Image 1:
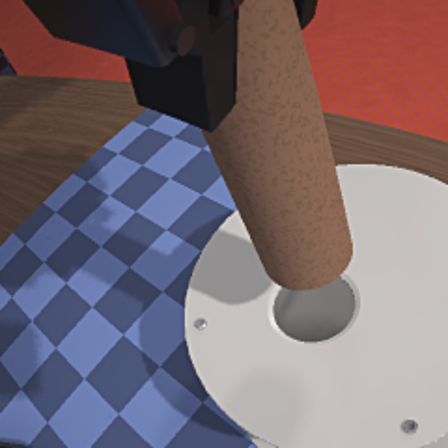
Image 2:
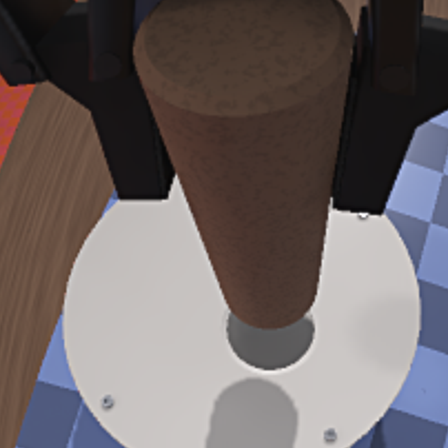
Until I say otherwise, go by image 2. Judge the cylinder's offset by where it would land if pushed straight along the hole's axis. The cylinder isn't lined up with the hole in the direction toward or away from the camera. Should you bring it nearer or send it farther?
Nearer
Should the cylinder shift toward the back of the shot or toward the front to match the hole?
Toward the front
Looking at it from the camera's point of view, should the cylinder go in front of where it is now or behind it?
front
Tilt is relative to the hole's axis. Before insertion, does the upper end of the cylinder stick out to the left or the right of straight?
left
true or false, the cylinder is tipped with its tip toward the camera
false
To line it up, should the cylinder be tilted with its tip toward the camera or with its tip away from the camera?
Tilt it 4.1° with its tip toward the camera.
